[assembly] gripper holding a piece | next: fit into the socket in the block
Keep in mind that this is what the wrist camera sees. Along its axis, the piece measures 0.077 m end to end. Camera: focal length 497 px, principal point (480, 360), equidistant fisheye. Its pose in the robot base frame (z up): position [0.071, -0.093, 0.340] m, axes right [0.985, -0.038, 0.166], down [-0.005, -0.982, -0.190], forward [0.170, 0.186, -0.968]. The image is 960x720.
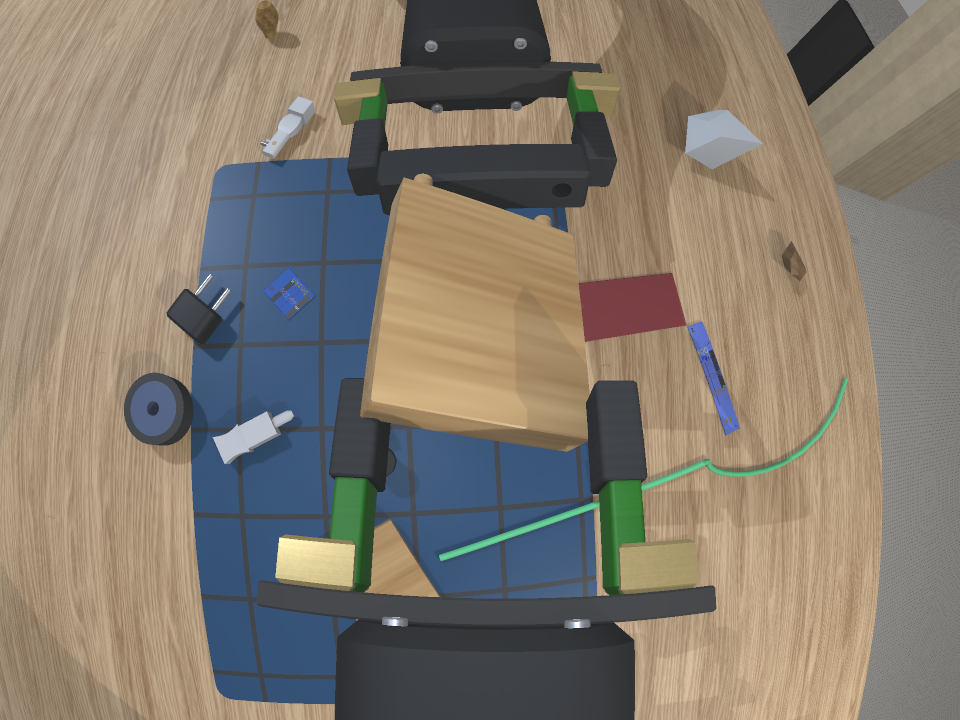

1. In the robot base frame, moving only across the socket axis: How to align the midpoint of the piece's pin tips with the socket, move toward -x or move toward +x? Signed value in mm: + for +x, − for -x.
4
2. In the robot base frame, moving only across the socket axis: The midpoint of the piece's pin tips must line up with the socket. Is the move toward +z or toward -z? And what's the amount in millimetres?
+z, 1 mm
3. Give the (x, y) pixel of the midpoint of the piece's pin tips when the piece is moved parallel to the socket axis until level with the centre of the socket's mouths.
(484, 194)
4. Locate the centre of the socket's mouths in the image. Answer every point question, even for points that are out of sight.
(497, 192)
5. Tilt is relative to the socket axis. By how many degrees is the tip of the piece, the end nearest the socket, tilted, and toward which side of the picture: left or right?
3° to the right
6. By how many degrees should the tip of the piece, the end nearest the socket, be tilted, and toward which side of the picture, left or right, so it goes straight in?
3° to the left
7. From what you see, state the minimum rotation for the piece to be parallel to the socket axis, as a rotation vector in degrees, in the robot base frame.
[-1, 1, 3]
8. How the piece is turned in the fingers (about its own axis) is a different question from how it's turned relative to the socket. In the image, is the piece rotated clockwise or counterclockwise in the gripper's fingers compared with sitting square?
clockwise
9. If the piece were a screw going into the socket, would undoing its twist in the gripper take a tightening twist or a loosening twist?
It would take a loosening twist of 25 degrees.
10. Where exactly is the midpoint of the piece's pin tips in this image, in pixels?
(485, 199)
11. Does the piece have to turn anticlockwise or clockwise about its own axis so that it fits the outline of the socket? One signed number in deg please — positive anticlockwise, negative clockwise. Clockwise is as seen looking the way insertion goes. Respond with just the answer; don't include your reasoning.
25
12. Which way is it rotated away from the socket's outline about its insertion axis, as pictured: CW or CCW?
CW
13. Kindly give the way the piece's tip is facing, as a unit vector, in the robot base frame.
[0.10, 0.95, -0.28]
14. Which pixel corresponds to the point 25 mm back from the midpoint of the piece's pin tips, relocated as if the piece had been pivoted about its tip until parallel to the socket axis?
(489, 258)
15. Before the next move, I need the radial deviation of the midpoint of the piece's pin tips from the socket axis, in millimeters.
4 mm
